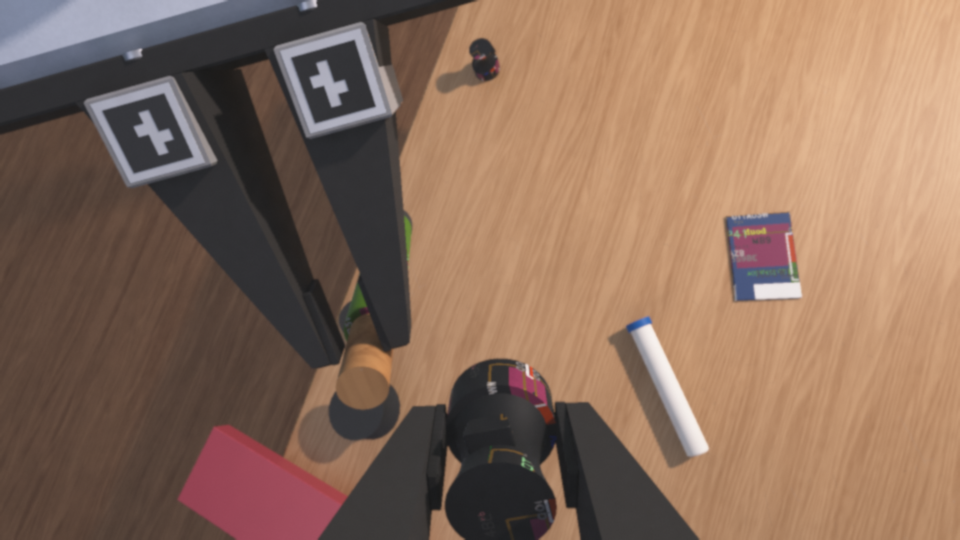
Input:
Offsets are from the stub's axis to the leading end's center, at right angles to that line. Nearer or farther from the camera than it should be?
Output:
nearer
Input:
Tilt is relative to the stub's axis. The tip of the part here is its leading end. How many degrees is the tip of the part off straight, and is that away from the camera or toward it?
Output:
4°, away from the camera
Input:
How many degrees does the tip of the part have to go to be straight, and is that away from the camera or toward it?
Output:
4°, toward the camera
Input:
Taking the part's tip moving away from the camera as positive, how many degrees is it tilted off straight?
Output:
4°
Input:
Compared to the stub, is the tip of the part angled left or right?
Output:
Right.
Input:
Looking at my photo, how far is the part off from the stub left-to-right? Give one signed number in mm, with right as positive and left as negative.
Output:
+32 mm
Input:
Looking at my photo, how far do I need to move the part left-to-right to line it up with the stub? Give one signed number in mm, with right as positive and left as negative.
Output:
-32 mm
